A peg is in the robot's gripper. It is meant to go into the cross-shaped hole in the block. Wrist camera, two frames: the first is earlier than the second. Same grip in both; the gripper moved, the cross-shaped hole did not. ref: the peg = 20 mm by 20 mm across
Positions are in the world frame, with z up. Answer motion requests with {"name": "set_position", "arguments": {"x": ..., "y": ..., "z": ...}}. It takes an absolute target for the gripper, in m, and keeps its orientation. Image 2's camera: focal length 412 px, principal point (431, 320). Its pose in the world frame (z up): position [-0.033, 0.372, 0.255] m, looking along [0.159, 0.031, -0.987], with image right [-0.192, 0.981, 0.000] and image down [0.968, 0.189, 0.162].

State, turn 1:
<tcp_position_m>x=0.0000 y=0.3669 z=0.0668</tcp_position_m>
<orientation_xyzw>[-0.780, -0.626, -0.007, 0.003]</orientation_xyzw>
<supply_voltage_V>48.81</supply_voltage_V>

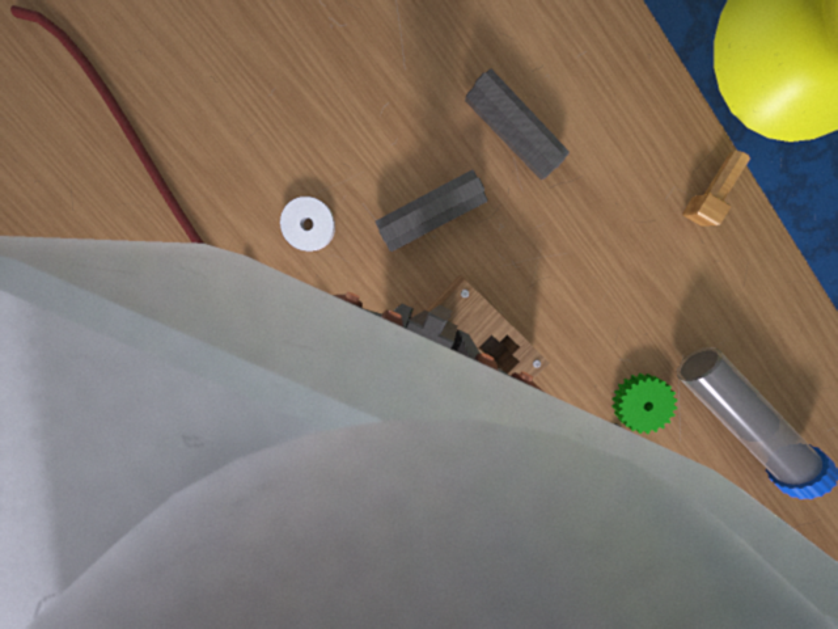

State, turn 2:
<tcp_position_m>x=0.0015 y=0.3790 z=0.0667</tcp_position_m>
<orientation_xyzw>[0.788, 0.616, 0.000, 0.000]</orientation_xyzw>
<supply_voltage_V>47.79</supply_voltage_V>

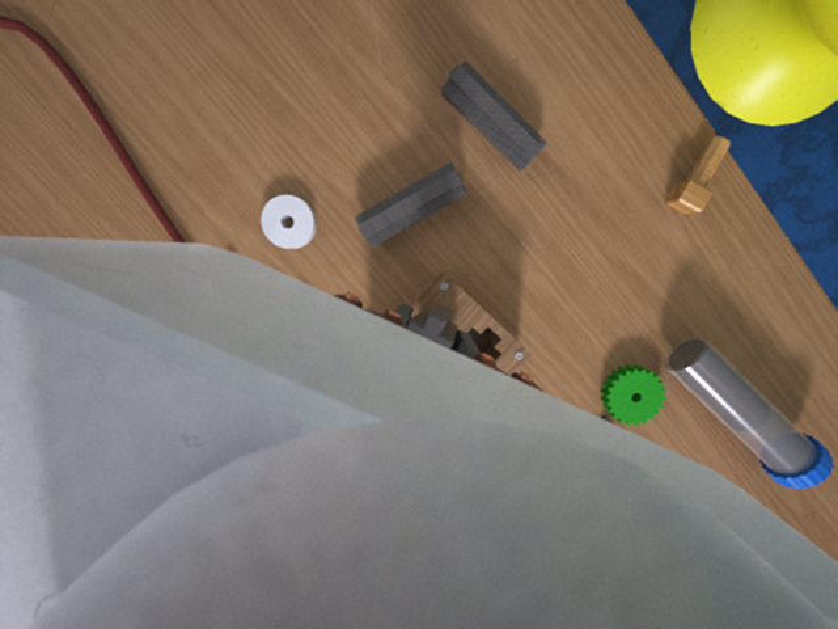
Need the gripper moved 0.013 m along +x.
{"name": "set_position", "arguments": {"x": 0.0145, "y": 0.3790, "z": 0.0667}}
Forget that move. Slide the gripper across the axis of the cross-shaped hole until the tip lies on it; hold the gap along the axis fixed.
{"name": "set_position", "arguments": {"x": 0.0102, "y": 0.4049, "z": 0.0667}}
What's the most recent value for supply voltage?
47.79 V
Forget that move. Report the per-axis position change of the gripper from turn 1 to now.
x=0.0015 y=0.0121 z=-0.0001
